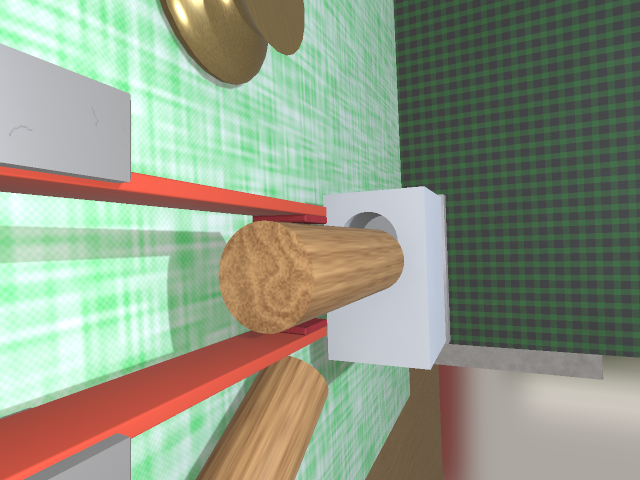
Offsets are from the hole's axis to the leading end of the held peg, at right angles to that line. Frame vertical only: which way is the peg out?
Toward the bottom
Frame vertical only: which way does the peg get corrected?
Toward the top
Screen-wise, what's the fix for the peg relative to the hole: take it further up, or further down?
Take it further up on the screen.
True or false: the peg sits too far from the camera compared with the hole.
False
